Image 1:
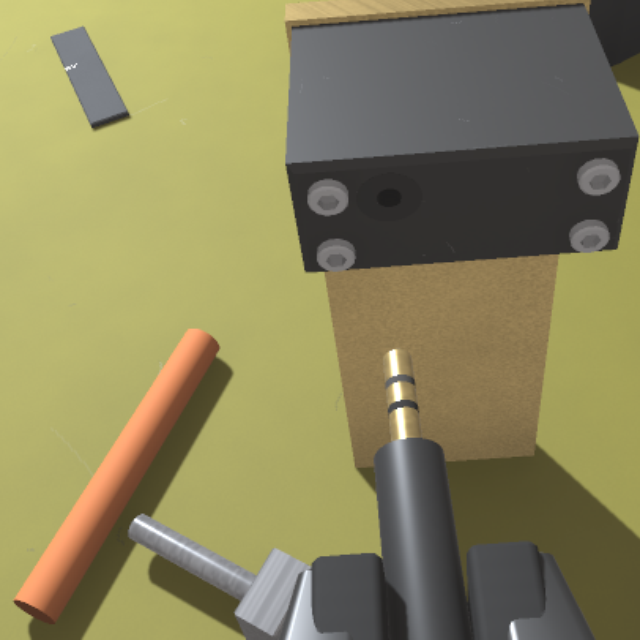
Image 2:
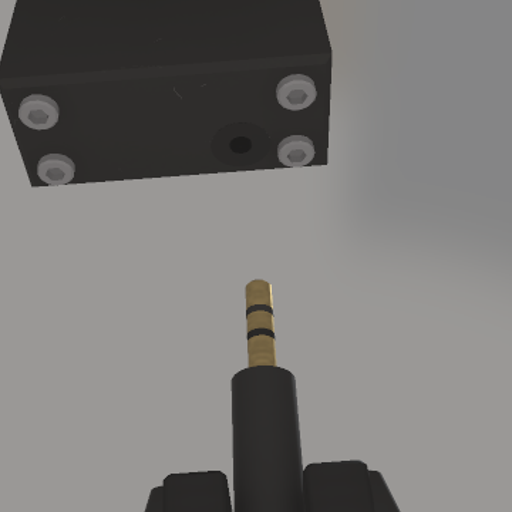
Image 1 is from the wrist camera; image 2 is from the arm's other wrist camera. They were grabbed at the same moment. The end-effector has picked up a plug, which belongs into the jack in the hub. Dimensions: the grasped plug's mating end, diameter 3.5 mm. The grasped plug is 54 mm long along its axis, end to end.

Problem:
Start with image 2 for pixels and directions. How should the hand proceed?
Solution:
Tilt the plug's tail end 2° right, pivoting on its leading end. Move the plug 0.6 mm left. Then push it straight in.
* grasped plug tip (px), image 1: (396, 354)
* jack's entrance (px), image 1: (389, 197)
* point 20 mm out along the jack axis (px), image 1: (397, 306)
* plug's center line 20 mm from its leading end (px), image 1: (415, 508)
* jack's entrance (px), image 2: (240, 144)
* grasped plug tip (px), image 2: (258, 284)
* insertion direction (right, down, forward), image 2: [-0.04, -0.68, 0.73]
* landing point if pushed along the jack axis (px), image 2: (244, 144)
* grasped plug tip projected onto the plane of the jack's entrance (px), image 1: (385, 198)
